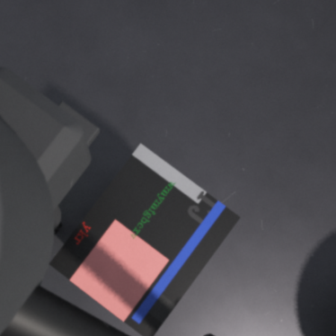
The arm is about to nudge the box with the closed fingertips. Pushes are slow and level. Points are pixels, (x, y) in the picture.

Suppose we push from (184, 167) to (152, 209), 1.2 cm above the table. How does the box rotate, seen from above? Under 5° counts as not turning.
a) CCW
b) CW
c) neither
c
